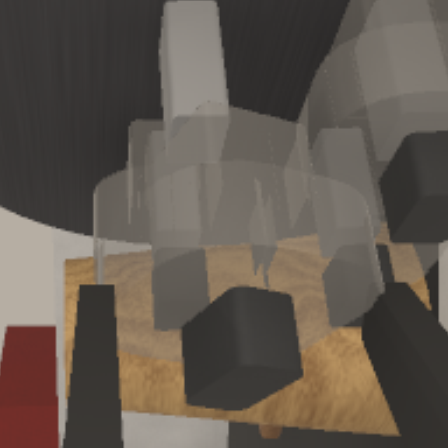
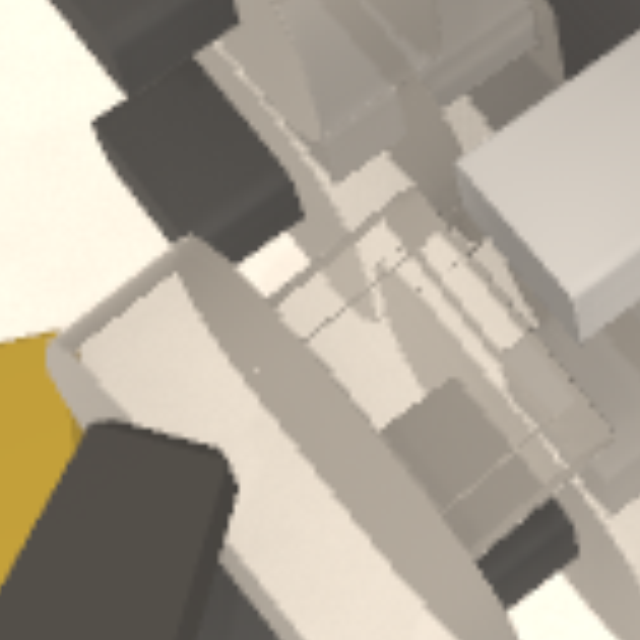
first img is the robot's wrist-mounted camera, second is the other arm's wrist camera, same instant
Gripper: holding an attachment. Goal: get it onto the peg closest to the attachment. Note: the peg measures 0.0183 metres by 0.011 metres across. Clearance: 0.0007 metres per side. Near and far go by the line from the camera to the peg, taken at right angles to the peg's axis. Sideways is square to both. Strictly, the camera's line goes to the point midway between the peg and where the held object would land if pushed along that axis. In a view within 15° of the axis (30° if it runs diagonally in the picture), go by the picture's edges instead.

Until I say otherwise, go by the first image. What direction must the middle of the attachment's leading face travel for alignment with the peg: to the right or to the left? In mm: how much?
left, 3.8 mm

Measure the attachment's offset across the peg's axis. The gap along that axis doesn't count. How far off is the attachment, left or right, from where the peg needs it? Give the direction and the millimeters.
3.8 mm right

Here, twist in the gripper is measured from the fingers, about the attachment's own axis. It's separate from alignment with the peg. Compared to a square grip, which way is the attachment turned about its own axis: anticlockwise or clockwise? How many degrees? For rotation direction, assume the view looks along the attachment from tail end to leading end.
clockwise, 22.3 degrees

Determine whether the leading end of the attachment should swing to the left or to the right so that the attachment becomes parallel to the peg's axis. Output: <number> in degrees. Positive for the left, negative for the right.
0.1

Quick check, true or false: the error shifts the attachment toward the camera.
True

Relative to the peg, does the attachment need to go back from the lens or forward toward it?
Back from the lens, 2.5 mm.

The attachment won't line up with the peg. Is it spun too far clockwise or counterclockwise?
It's spun 22.3° too far clockwise.

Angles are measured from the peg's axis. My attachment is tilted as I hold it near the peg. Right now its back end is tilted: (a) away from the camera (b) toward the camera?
b

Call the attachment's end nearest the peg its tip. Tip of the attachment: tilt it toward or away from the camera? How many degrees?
Toward, 3.9°
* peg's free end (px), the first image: [197, 140]
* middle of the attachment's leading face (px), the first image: [218, 154]
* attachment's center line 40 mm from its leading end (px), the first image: [238, 352]
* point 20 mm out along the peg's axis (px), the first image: [205, 232]
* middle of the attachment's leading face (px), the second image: [496, 324]
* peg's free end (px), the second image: [516, 253]
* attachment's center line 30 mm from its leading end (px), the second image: [238, 537]
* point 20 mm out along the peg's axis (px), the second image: [339, 382]
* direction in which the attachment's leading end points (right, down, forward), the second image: [0.75, -0.56, 0.35]
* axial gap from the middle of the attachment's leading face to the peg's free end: 5.0 mm
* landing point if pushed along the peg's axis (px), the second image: [539, 292]
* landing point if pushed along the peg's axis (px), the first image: [215, 132]

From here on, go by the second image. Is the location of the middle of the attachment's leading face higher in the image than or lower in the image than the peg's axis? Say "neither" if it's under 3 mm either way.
lower

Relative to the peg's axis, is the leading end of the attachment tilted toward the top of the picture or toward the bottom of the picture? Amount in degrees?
up, 3.2 degrees
